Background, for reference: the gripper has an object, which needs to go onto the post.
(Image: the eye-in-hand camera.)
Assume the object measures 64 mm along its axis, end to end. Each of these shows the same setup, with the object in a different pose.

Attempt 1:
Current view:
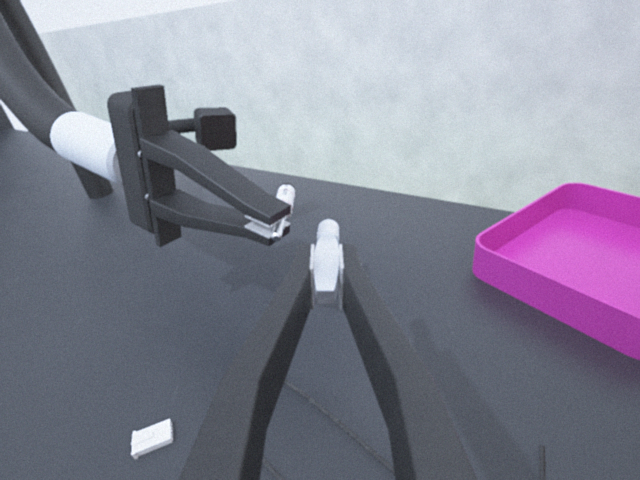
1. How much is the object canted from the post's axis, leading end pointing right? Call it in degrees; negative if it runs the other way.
2

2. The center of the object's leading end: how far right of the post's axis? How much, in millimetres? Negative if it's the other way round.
29.5

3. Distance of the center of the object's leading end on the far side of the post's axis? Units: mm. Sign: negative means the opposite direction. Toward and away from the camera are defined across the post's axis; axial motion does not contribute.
-15.6
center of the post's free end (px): (276, 238)
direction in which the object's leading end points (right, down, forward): [0.03, -0.47, 0.88]

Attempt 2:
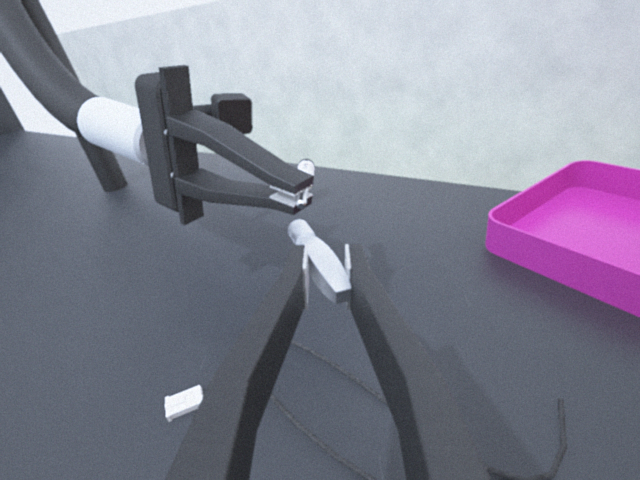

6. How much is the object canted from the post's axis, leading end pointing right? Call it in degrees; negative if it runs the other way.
-21

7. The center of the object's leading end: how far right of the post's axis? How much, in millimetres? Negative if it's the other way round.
0.0

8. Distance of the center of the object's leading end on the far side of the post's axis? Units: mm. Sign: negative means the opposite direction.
-0.2
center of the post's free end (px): (301, 205)
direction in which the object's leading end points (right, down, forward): [-0.35, -0.47, 0.81]

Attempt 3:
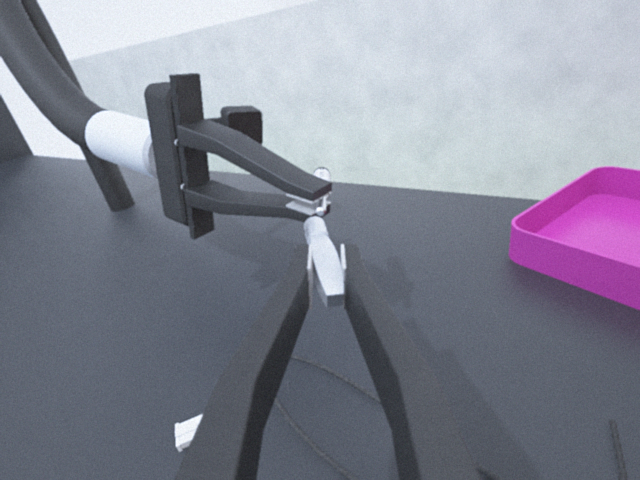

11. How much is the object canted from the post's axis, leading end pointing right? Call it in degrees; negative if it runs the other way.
-10

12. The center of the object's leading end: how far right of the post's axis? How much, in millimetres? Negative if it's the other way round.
-3.2

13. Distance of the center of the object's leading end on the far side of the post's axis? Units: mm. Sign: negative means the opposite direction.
1.8
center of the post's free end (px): (320, 213)
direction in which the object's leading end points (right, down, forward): [-0.16, -0.52, 0.84]

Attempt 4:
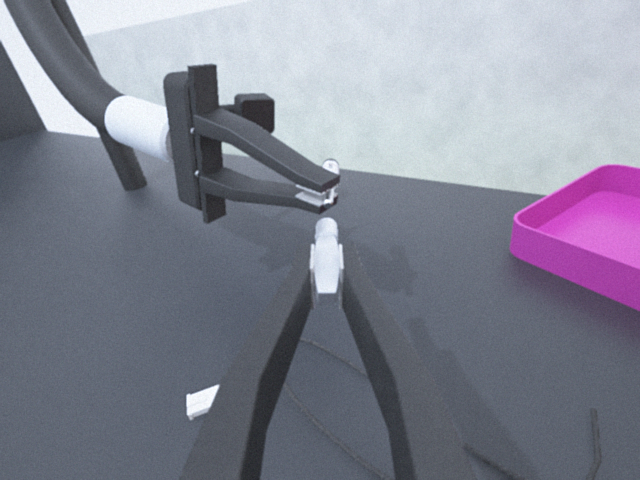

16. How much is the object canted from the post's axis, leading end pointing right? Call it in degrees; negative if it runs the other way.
-2

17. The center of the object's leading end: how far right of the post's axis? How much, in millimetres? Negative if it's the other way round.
0.1

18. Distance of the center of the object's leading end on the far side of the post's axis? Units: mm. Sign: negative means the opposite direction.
1.3
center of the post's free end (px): (328, 204)
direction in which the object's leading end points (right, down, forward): [0.00, -0.50, 0.87]

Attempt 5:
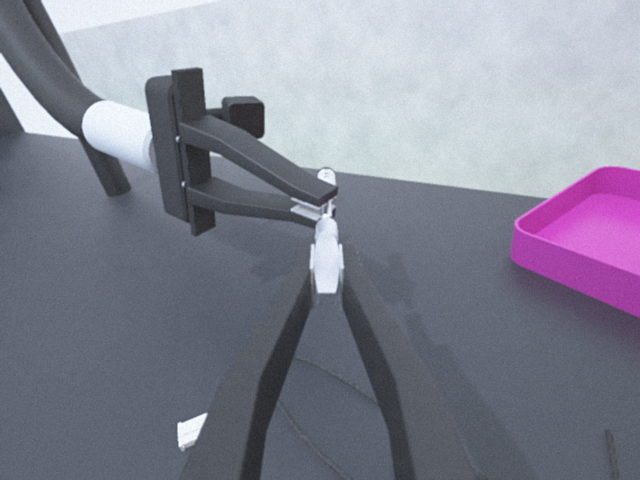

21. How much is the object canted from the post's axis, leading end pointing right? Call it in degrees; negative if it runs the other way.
0

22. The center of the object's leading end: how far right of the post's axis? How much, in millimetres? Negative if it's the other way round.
0.0

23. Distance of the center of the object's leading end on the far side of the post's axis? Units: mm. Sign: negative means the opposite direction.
0.0
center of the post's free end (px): (326, 219)
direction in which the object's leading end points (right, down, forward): [0.00, -0.50, 0.87]

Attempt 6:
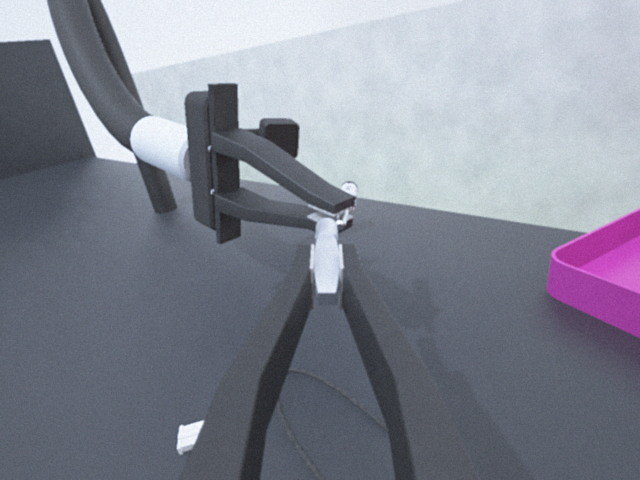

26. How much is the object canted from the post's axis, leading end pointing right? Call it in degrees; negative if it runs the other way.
-9

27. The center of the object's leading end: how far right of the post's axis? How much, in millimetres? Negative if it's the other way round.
-7.1

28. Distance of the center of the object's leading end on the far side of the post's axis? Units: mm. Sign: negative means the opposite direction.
-0.1
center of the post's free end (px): (339, 226)
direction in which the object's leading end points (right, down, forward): [0.00, -0.50, 0.87]

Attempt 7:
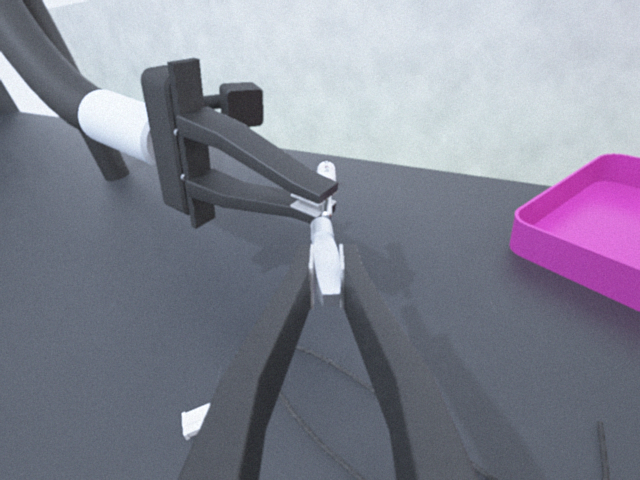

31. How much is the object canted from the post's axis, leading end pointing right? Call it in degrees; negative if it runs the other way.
-4

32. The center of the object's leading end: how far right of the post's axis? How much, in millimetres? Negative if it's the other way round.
-3.1

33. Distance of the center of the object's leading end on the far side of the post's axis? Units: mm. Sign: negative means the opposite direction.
0.2
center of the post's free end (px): (326, 217)
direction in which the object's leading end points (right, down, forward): [-0.07, -0.51, 0.85]
